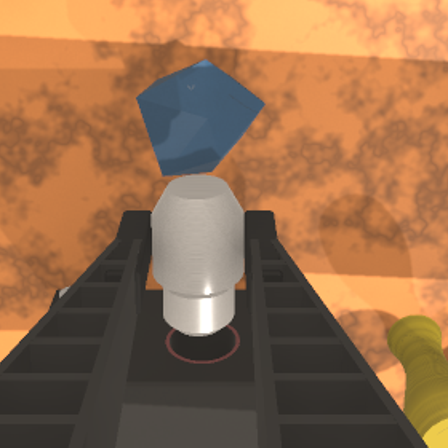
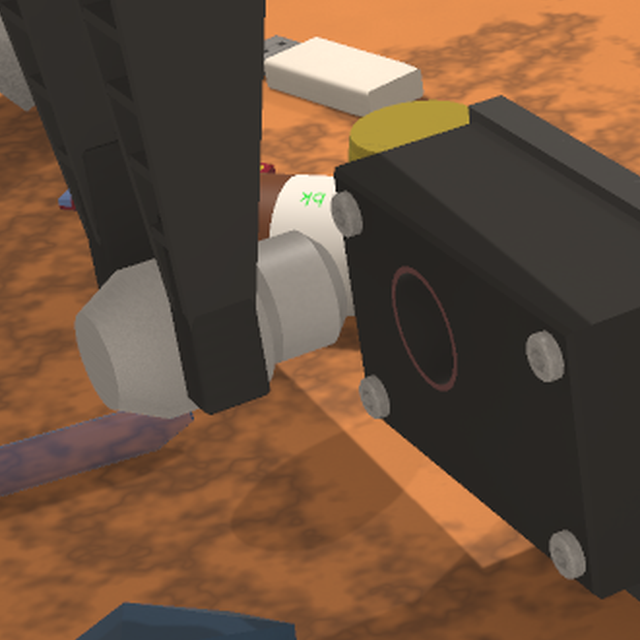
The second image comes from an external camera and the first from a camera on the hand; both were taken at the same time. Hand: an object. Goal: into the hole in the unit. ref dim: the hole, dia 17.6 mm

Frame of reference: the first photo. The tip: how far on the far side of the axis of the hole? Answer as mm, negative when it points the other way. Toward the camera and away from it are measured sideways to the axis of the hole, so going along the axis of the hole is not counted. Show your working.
The first photo: tip at x=198, y=321, hole at x=202, y=340
The second photo: tip at x=327, y=281, hole at x=424, y=329
Let g be the gap along the axis, d the offset away from the first photo's camera, and s the offset to the right in the first photo
s ≈ -0.9 mm
In the first photo it looks 4.3 mm out along the axis: 0.82 g + 0.57 d = 4.3
In the second photo it looks -11.0 mm across the axis (down is positive): 0.88 d - 0.47 s = -11.0
Solving: g = 14.3 mm, d = -13.0 mm
Final answer: -13.0
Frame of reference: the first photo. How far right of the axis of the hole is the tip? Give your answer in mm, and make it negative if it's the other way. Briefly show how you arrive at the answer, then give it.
Tip at x=198, y=321, hole at x=202, y=340
Gap along the axis ≈ 14.2 mm
Pushed straight in, it lands at x=199, y=371
Its miss has a component of 3.7 px left
Scale that way ≈ 3.92 px/mm
Offset = 3.7 / 3.92 = 0.9 mm
Final answer: -0.9
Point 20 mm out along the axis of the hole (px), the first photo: x=202, y=272
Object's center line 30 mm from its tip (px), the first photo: x=197, y=208
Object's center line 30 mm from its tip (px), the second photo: x=133, y=348
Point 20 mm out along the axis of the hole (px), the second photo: x=303, y=372
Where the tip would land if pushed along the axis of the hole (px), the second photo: x=414, y=251
